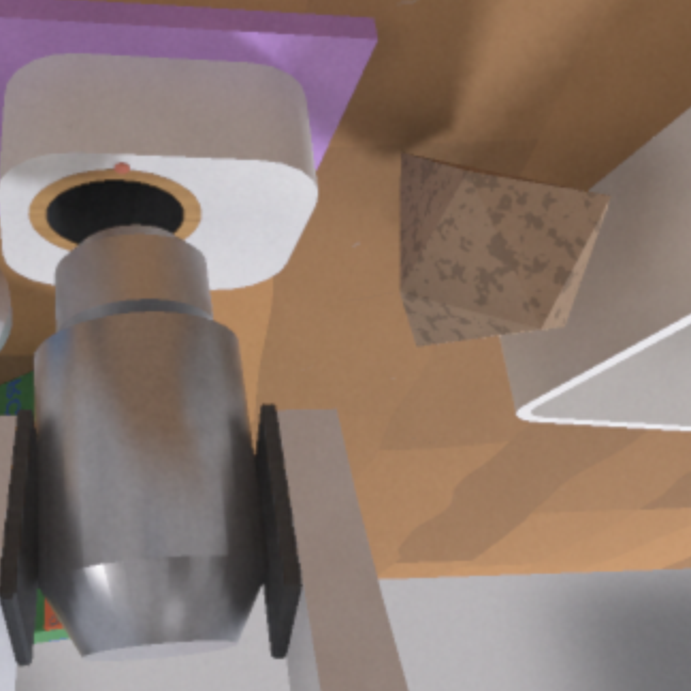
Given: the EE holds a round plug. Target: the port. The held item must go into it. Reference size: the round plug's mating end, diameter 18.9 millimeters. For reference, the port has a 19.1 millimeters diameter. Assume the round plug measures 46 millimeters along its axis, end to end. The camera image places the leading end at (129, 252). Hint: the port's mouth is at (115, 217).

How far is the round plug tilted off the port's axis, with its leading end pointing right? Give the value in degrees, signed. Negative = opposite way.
-3

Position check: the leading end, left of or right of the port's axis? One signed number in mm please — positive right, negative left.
2

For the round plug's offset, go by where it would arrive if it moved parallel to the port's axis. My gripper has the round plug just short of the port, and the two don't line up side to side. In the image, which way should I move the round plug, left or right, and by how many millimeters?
Left, 2 mm

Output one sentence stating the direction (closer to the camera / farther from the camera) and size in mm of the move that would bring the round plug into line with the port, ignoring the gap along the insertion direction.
Move it 7 mm farther from the camera.

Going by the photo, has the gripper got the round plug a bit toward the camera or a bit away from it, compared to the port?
A bit toward the camera, 7 mm.

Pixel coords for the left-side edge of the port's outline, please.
(45, 217)

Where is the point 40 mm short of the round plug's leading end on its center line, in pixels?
(155, 586)

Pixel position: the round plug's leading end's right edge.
(181, 249)

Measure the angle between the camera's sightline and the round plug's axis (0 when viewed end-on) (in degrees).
61°

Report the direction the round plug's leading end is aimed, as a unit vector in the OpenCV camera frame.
[-0.08, -0.87, 0.48]

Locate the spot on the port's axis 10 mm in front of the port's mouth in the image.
(115, 282)

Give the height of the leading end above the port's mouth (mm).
9 mm

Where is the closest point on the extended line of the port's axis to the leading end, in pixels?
(115, 277)

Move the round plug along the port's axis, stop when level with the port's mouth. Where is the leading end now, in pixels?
(128, 189)

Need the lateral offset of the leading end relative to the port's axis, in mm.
7 mm
